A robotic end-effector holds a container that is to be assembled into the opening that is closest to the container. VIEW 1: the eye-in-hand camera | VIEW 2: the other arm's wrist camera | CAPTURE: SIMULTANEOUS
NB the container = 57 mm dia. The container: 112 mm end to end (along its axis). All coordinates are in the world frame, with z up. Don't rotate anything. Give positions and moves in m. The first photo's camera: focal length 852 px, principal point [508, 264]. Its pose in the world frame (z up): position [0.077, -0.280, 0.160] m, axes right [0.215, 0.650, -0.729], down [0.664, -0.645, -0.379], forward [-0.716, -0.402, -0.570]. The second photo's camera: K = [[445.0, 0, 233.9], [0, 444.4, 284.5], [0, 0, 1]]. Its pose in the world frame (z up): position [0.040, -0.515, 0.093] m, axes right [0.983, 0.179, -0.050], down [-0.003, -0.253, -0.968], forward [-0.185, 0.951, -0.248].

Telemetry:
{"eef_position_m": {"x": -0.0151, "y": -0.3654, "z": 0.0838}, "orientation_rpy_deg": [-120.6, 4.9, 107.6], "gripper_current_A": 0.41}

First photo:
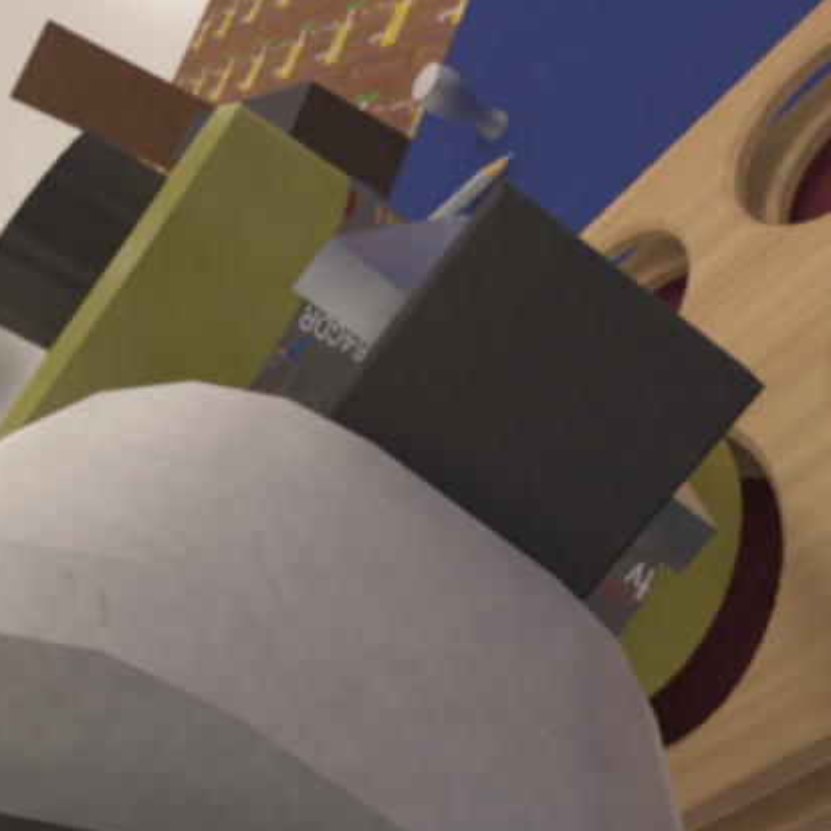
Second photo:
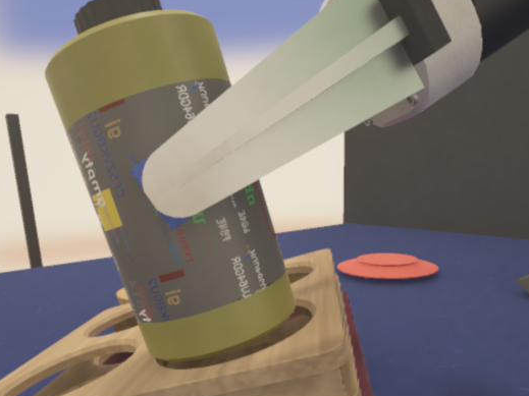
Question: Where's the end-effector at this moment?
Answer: {"x": -0.0151, "y": -0.3654, "z": 0.0838}
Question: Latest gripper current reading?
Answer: 0.41 A
